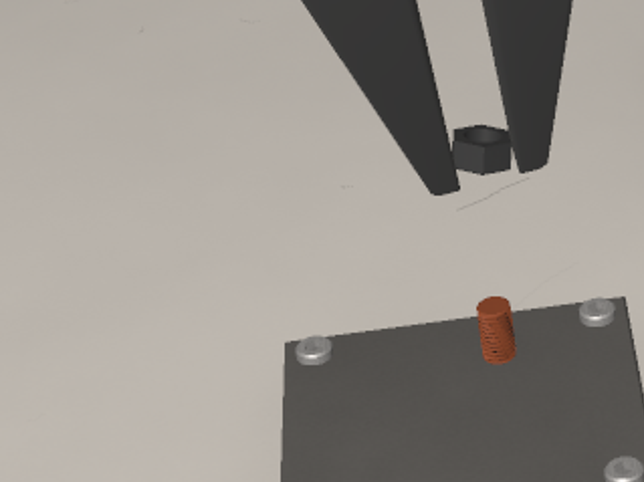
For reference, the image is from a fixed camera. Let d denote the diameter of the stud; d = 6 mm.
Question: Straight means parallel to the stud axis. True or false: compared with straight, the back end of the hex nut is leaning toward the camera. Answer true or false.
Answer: false

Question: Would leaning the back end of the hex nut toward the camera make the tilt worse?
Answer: No

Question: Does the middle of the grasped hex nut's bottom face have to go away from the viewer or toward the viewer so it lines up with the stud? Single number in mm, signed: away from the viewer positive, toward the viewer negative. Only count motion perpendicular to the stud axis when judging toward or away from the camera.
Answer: -3.3

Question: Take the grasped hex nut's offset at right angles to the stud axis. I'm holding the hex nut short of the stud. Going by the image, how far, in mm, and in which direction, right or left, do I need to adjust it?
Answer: 1.0 mm, left

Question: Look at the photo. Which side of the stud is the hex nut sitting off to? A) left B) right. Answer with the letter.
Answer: B

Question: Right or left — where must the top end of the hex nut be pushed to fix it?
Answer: It must be pushed to the left.

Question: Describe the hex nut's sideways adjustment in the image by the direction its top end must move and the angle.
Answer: Left, 10°
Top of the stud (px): (493, 305)
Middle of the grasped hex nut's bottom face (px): (481, 164)
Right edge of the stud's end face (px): (510, 303)
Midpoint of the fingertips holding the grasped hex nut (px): (486, 169)
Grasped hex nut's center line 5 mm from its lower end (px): (482, 136)
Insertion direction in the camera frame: [0.06, 0.89, 0.45]
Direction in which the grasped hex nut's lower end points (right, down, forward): [-0.08, 0.96, 0.27]
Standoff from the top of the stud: 26.5 mm
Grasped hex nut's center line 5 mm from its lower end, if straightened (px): (477, 138)
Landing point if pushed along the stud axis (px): (497, 293)
